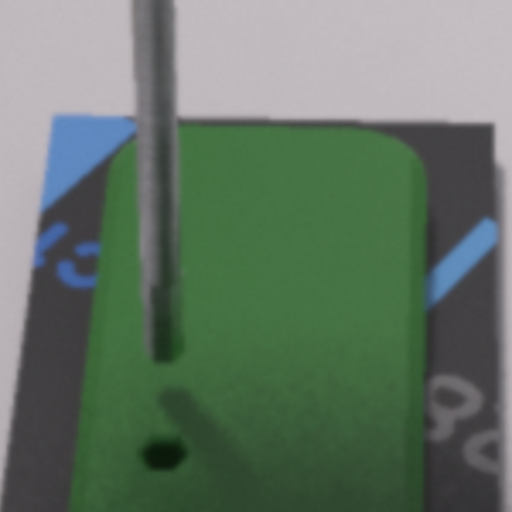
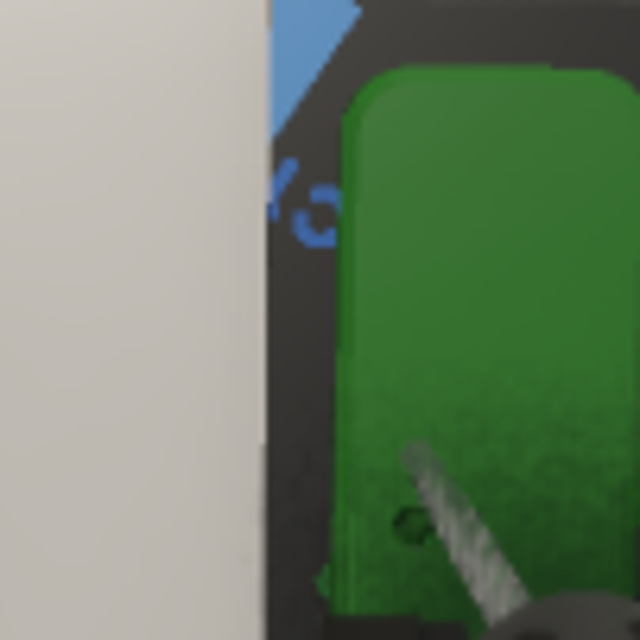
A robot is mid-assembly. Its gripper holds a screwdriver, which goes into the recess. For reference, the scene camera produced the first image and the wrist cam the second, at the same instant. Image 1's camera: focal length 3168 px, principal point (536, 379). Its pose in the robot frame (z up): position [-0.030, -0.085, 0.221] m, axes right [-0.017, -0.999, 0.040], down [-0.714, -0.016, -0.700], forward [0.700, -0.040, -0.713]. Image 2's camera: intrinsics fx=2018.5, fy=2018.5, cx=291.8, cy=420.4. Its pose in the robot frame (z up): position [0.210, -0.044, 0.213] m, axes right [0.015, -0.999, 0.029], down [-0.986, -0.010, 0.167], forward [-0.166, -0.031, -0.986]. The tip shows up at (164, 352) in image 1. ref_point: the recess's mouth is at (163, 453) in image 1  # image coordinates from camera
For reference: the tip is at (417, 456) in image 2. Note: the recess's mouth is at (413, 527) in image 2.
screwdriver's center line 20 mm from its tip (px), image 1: (158, 189)
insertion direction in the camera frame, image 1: [-0.04, 0.70, 0.71]
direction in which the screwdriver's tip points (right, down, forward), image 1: [-0.06, 0.70, 0.71]
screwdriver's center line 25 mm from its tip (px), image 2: (449, 509)
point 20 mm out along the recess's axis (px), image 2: (432, 574)
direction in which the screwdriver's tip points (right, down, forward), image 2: [-0.05, -0.17, 0.98]
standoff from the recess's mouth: 5 mm
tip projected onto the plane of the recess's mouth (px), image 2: (413, 448)
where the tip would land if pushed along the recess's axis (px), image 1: (166, 387)
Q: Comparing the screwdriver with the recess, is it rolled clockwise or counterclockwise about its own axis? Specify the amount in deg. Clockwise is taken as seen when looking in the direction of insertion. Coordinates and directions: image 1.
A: Unclear from this view: somewhere between 17 degrees clockwise and 11 degrees counterclockwise. A closer look or another angle would help.
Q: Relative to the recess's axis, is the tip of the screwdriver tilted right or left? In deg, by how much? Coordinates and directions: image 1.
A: 1 degree left
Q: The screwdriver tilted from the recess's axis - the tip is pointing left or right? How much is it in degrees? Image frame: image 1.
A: 1 degree left
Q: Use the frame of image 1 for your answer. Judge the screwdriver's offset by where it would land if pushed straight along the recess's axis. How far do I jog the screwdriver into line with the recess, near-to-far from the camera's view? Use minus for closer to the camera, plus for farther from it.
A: -8 mm
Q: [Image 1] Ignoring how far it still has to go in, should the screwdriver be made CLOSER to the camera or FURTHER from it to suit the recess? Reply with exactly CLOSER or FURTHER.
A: CLOSER
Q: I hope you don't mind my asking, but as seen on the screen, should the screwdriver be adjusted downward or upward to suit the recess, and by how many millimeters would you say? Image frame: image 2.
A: Downward, 8 mm
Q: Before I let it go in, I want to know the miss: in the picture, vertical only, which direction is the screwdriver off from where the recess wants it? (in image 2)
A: Up
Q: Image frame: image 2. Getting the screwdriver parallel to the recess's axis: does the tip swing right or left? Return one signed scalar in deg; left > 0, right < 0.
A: -1
